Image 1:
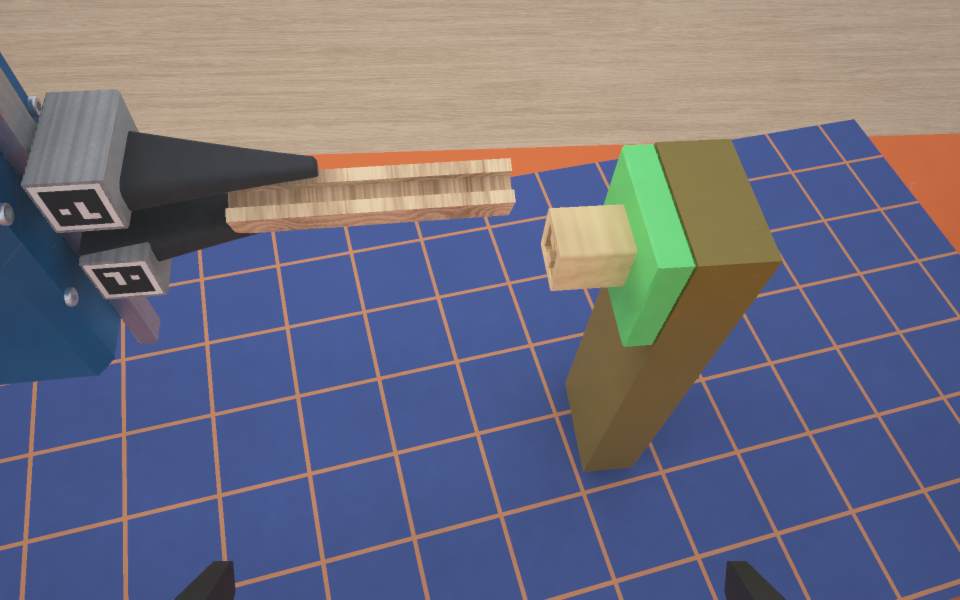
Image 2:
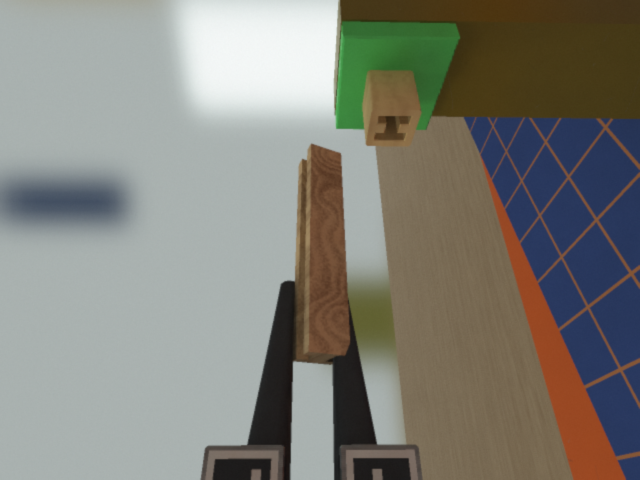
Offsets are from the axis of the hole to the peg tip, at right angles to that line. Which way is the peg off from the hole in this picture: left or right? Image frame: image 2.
left

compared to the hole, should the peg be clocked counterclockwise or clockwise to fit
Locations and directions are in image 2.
counterclockwise

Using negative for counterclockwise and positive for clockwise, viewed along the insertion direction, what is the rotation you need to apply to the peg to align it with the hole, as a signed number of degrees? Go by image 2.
-23.3°

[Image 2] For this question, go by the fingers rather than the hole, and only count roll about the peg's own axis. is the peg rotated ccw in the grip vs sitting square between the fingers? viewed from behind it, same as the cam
no

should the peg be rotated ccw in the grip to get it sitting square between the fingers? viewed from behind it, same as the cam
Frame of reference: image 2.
yes
